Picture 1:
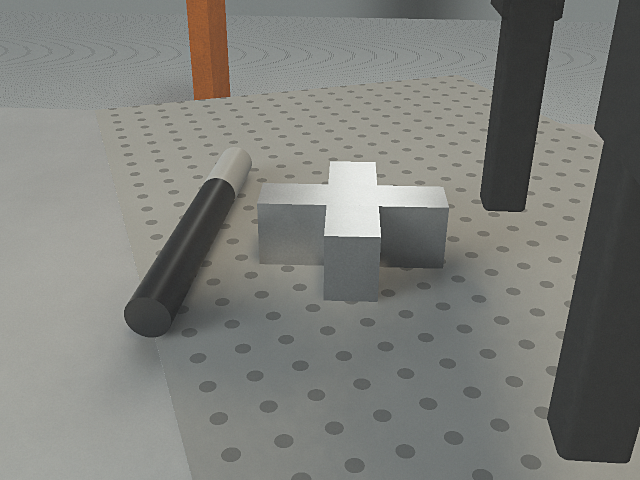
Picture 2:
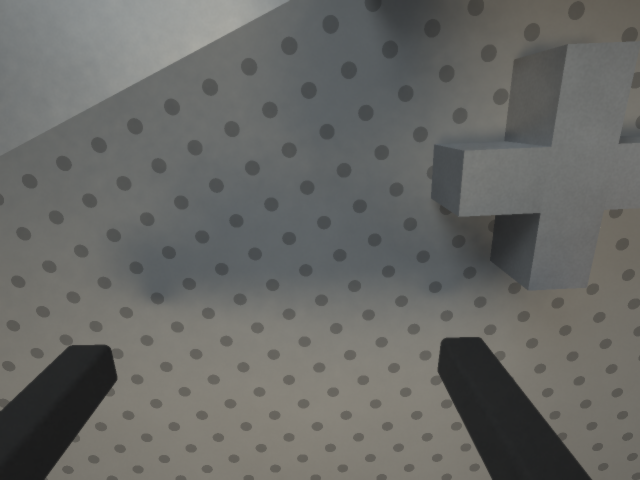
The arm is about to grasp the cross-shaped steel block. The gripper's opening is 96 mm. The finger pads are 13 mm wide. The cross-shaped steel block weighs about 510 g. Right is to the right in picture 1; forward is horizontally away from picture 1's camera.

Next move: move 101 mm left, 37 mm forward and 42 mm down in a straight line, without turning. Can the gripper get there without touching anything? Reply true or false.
false
